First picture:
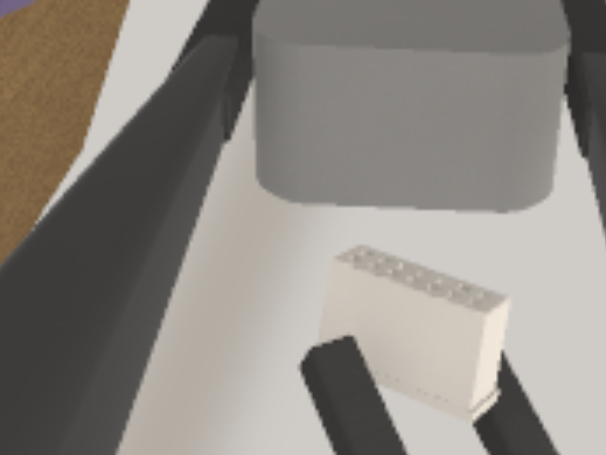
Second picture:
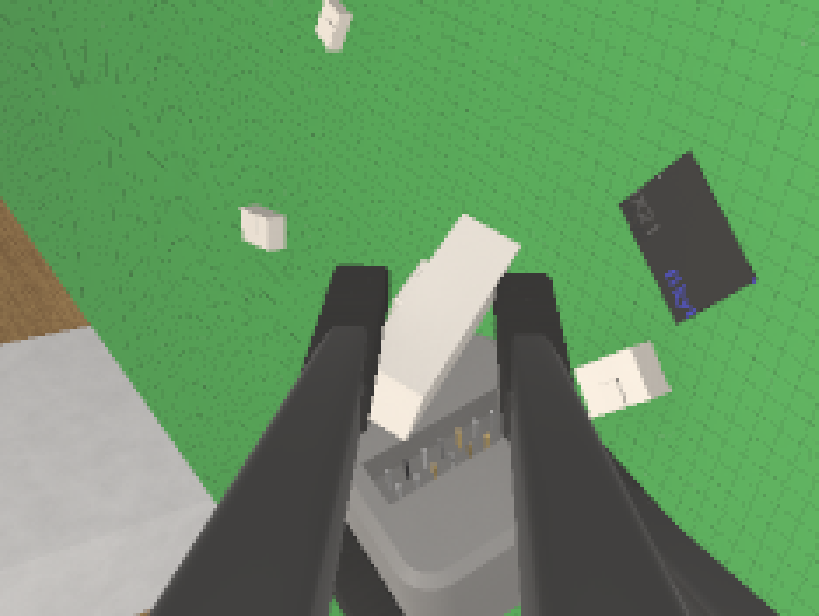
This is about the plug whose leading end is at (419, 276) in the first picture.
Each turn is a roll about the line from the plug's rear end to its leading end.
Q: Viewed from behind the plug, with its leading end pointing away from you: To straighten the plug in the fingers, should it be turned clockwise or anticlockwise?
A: Anticlockwise
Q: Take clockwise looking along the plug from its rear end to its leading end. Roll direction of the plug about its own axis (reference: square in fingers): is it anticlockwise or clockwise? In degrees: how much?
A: Clockwise, 27°
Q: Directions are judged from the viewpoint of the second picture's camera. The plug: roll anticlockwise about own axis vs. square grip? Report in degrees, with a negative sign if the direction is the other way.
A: -27
